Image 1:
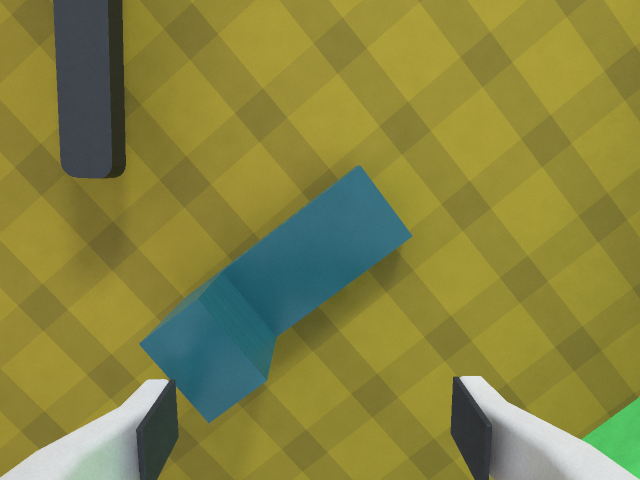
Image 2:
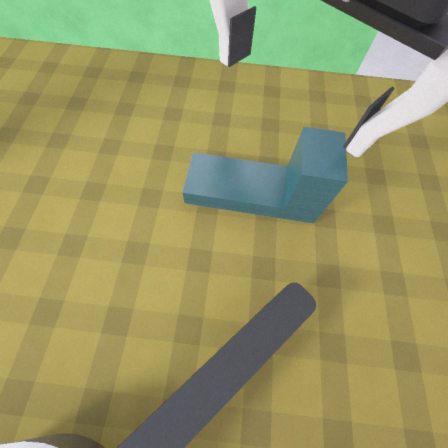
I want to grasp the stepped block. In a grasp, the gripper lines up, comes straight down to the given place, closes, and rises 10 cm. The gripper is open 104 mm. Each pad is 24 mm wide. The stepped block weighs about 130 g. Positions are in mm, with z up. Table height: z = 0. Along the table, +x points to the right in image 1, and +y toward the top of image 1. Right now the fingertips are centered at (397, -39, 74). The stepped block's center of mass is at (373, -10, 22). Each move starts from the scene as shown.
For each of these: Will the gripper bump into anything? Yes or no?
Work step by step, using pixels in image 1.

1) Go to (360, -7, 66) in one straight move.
Path of the gripper's tip: (315, 406) to (217, 319)
Height above the table: 74 mm to 66 mm
Nothing is in the way.
Answer: No

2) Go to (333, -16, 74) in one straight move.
Path of the gripper's tip: (315, 406) to (142, 351)
Height above the table: 74 mm to 74 mm
Nothing is in the way.
Answer: No
